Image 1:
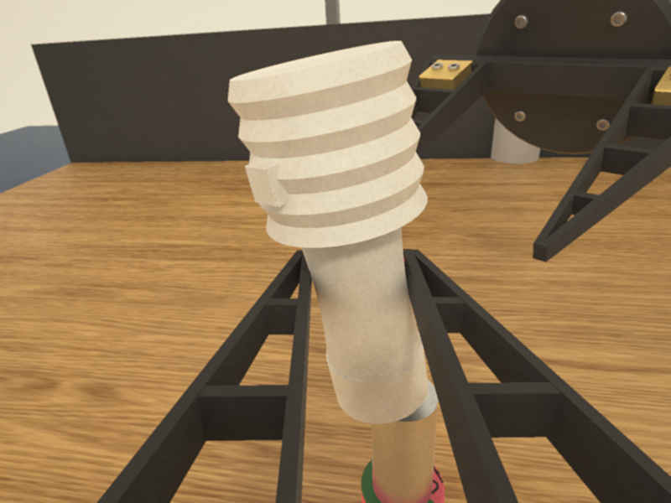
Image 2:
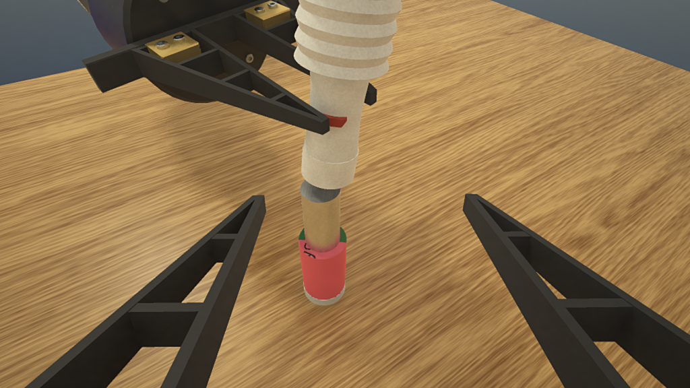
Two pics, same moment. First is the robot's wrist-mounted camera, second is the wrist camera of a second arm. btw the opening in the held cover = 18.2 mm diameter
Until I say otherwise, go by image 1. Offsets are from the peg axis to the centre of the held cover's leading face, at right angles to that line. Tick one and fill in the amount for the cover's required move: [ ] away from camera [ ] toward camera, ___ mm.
Away from camera, 2 mm
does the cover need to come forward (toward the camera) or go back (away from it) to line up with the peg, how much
back, 2 mm
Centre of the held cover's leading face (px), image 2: (327,172)
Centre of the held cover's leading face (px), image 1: (381,387)
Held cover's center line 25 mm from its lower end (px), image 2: (334,121)
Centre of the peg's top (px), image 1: (403,394)
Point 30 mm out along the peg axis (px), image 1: (405,297)
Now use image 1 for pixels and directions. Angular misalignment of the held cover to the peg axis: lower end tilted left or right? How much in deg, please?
8° right
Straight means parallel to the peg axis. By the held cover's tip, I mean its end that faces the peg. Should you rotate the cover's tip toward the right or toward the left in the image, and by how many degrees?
Toward the left, 8°
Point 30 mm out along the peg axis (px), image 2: (318,130)
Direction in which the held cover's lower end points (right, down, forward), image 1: [0.20, 0.88, 0.44]
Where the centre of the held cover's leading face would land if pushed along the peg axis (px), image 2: (328,180)
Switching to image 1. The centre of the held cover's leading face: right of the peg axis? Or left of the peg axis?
Left
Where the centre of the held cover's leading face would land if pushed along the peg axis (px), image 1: (381,400)
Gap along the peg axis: 4 mm
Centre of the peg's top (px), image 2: (320,188)
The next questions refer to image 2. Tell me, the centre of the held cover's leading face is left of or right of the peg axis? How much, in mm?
3 mm right
